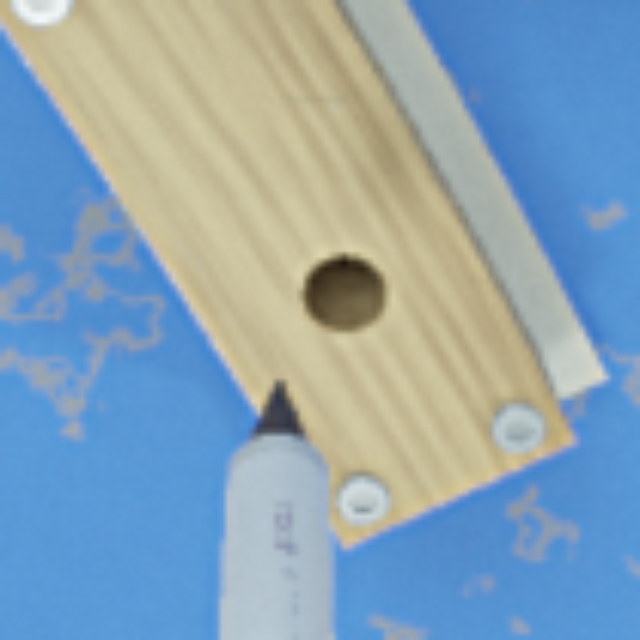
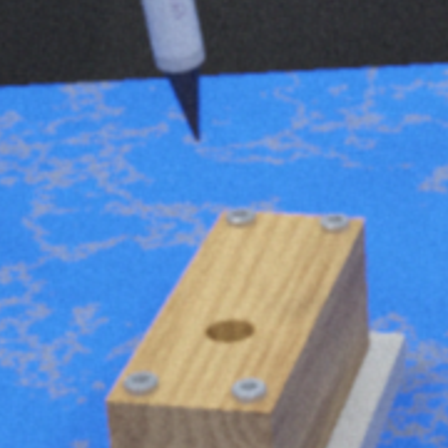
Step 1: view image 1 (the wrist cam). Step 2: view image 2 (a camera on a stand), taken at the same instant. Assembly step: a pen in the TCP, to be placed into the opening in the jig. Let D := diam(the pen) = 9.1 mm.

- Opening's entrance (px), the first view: x=344, y=294
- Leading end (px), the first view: x=279, y=383
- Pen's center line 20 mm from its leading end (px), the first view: x=278, y=487
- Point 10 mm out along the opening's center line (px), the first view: x=347, y=319
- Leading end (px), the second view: x=197, y=141
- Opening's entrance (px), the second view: x=230, y=330
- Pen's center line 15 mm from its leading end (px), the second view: x=183, y=73
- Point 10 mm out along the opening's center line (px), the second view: x=227, y=286
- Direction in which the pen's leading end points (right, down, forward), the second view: [0.08, 0.83, 0.55]
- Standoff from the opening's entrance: 38.6 mm
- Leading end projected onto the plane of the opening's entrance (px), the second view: x=211, y=315
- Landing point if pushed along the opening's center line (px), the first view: x=280, y=276
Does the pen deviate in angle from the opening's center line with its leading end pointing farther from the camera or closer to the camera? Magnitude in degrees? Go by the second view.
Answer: 6 degrees farther
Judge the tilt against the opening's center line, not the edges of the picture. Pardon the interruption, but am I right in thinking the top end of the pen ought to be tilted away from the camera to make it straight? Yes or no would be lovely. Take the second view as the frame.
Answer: Yes
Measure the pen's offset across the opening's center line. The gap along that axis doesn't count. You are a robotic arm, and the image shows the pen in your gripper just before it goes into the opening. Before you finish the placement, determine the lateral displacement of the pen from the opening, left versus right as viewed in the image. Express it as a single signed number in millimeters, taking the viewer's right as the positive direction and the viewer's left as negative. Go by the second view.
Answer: -3.5 mm
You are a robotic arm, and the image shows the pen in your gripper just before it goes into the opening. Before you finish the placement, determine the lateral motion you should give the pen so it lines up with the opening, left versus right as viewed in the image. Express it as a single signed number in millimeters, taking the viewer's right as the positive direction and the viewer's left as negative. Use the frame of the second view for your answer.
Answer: +3.5 mm
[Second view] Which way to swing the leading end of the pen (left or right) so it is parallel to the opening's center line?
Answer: Left
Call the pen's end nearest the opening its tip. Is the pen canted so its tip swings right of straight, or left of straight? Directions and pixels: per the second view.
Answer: Right
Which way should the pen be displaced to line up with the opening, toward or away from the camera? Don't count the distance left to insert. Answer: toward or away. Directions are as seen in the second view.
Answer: toward
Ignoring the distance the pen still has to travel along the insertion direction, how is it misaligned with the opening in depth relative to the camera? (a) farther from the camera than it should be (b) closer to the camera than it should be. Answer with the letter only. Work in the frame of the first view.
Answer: b
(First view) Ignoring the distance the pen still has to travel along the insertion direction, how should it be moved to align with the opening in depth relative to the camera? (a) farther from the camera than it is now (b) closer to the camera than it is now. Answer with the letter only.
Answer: a
